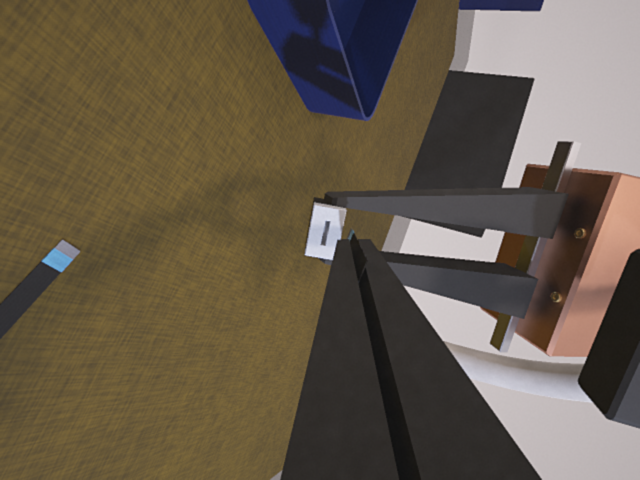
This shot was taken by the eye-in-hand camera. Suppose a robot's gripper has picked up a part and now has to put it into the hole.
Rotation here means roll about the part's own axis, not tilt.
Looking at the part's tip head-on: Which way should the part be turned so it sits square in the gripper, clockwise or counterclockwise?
clockwise
